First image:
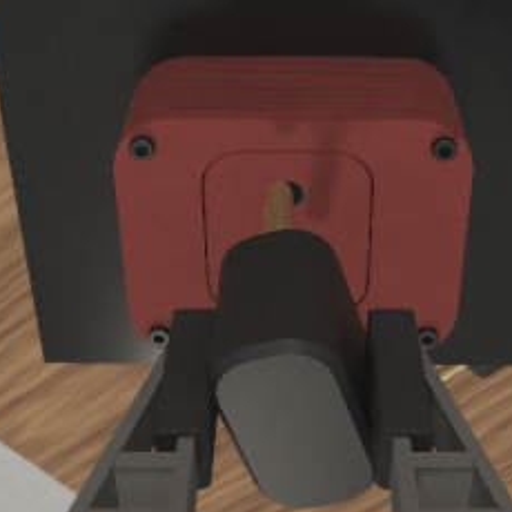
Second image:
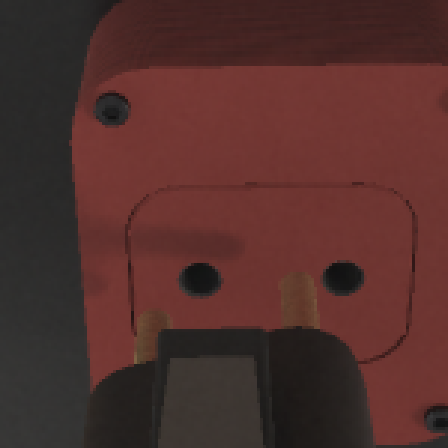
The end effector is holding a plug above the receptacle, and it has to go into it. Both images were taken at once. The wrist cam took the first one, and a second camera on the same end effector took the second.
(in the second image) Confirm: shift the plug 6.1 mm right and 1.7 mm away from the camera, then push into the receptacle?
Not yet. Roll the plug 17 deg clockwise, as seen from its tail end. Then make that move, and guide it straight in.
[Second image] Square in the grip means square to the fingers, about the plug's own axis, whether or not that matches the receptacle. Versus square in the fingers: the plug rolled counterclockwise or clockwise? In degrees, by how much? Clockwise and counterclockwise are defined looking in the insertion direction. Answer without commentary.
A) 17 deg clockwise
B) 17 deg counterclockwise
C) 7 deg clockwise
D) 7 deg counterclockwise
B
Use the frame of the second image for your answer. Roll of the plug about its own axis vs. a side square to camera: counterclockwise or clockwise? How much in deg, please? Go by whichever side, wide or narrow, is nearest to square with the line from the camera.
counterclockwise, 18 deg
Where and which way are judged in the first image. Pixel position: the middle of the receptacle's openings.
[287, 236]
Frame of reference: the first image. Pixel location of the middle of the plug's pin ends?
[296, 232]
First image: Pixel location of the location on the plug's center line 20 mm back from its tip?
[296, 320]
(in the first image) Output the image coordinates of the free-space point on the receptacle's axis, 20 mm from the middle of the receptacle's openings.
[286, 319]
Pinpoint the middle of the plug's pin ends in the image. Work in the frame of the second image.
[225, 301]
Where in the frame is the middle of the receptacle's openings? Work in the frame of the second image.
[271, 279]
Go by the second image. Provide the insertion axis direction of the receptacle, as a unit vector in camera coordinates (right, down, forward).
[0.00, -0.45, 0.90]
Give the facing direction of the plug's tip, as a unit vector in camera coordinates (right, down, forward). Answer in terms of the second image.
[0.00, -0.44, 0.90]
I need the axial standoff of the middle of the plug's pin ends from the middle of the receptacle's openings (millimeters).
6.2 mm
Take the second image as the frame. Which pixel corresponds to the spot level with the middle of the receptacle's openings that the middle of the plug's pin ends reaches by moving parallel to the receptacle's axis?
[224, 270]
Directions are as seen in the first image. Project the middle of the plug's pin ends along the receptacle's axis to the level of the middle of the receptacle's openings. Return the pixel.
[296, 209]
